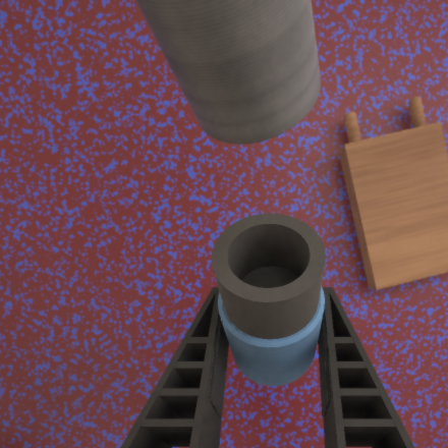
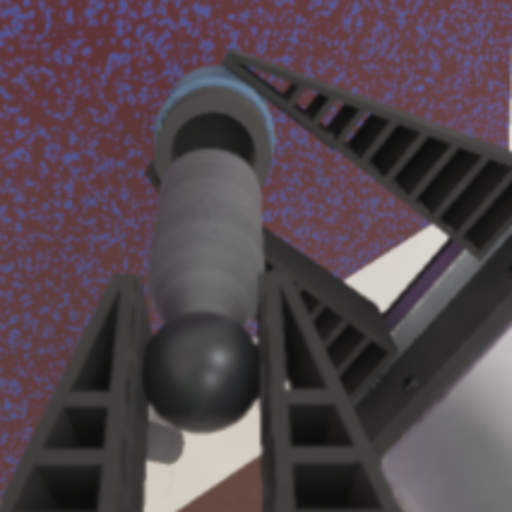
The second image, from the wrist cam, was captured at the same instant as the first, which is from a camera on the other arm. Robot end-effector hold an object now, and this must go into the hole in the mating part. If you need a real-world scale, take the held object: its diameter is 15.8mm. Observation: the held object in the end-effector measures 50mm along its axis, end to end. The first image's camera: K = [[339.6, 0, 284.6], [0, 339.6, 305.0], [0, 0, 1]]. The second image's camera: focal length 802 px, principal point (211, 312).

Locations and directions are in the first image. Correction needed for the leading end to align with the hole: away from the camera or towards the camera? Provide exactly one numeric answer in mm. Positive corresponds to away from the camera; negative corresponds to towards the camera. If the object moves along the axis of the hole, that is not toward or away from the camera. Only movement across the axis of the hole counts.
0.1
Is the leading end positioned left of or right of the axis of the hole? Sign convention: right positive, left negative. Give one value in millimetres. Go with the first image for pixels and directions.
-0.2
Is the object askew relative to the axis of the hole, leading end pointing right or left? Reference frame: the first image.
right
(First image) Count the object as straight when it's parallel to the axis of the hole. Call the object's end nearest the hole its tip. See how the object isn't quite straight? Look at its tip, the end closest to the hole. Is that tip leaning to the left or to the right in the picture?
Right
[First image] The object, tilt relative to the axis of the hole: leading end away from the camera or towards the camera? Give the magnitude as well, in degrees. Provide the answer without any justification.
7.9 degrees away
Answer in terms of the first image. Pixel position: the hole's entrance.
(268, 253)
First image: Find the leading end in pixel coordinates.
(257, 98)
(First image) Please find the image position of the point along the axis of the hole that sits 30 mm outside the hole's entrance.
(259, 97)
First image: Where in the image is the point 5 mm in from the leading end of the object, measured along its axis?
(245, 57)
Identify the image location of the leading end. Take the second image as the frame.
(210, 193)
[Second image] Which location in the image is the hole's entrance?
(213, 155)
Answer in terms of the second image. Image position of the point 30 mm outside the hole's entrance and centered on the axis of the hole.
(210, 192)
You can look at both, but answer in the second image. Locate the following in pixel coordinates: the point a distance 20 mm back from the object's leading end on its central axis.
(206, 263)
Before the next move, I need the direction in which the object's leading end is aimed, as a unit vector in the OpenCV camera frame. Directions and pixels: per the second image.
[0.02, -0.60, 0.80]
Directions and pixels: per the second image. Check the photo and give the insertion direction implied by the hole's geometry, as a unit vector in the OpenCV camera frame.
[0.02, -0.37, 0.93]
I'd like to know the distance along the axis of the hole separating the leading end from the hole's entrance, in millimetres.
29.9
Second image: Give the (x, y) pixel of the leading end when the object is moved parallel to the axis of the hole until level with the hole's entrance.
(212, 156)
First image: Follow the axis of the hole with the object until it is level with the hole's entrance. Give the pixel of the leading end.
(267, 254)
